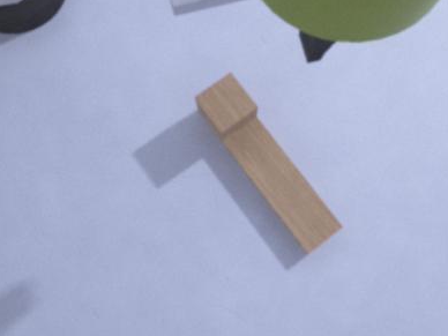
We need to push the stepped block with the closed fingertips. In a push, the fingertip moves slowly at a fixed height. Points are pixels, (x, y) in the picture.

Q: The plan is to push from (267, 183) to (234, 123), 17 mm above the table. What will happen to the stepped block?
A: It slides along with almost no turn.
